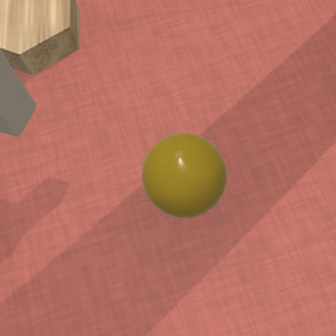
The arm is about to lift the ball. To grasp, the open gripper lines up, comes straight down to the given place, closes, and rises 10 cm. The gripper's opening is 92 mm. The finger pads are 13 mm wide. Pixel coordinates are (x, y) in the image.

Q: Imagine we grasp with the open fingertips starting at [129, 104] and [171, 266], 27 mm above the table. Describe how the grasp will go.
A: It slips out of the fingers as they lift.
